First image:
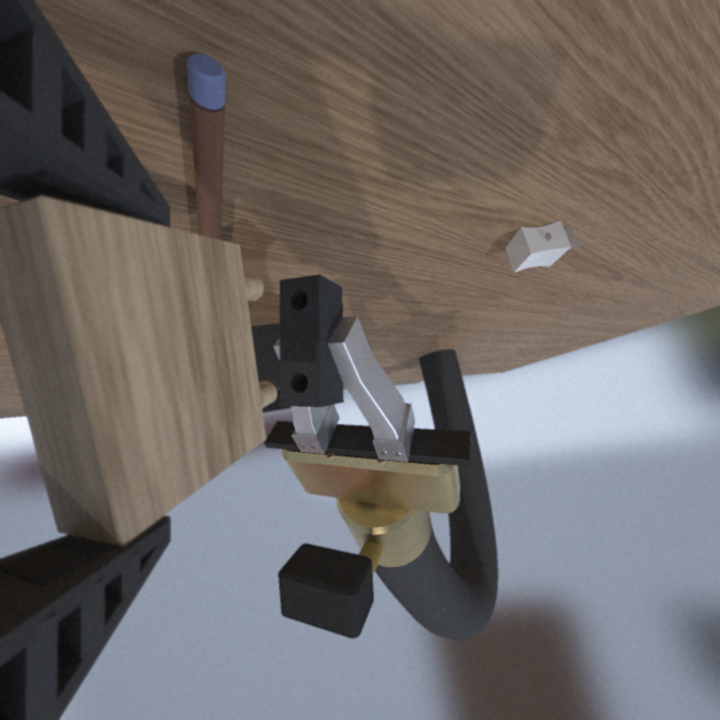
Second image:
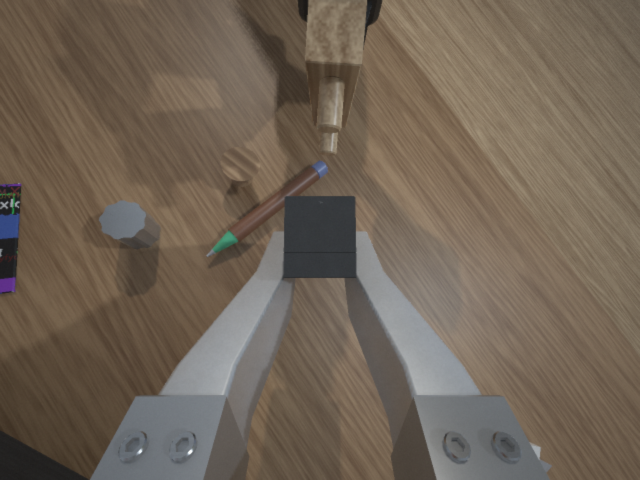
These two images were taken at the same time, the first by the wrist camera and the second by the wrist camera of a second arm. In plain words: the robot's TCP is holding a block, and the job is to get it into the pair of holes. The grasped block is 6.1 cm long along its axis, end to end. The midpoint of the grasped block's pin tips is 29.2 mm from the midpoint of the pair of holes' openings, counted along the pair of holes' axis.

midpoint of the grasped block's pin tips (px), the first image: (261, 341)
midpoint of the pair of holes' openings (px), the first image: (299, 341)
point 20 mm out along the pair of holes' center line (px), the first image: (270, 336)
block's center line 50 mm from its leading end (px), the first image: (113, 374)
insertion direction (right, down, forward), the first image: [0.37, 0.03, 0.93]
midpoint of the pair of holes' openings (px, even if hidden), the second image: (319, 216)
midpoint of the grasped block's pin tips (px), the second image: (327, 144)
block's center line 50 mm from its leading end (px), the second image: (337, 11)
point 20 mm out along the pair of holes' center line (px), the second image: (319, 168)
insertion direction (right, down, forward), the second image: [0.00, 0.99, -0.12]
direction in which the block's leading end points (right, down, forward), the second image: [-0.07, 0.99, 0.10]
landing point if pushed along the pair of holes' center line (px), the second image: (328, 214)
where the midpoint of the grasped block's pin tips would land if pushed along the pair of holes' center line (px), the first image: (305, 347)

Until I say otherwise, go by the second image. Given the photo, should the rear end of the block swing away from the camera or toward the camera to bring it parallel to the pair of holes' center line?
away

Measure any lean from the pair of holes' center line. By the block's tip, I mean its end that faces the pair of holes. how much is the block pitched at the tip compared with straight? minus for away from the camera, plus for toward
-13°

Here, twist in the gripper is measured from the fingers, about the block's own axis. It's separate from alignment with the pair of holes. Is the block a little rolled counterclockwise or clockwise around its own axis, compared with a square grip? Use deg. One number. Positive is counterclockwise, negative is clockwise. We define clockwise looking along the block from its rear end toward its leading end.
0

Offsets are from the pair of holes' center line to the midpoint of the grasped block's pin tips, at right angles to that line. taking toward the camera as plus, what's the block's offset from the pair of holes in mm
+2.7 mm

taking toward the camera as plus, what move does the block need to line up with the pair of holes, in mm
-2.7 mm

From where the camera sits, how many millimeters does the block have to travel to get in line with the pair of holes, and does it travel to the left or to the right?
3.3 mm, to the left

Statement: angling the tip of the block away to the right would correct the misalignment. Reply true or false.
true
